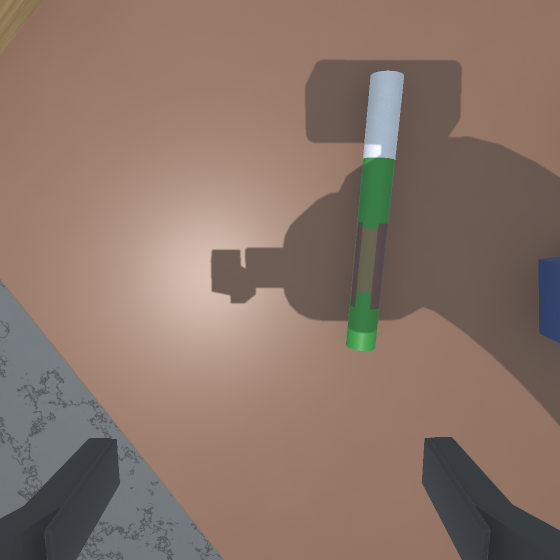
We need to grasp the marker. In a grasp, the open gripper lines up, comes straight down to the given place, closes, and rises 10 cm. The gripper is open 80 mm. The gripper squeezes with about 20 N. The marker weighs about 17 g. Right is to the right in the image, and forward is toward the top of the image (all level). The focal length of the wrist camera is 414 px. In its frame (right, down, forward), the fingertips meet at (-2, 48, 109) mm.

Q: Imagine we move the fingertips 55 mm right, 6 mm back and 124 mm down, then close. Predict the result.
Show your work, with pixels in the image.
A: Open fingertips: (301, 337) and (443, 337)
Their height above the table: 4 mm
Way in: clear.
The fingers overlap it by 12 mm from their tips.
Width at the pads: 15 mm
Once gripped, the pads press on it head-on.
Weight: about 17 g
Center of mass: (373, 217), 67 mm horizontally from the middle of where it's gripped
The pads can hold that.
Answer: It's held firmly, and lifts cleanly.
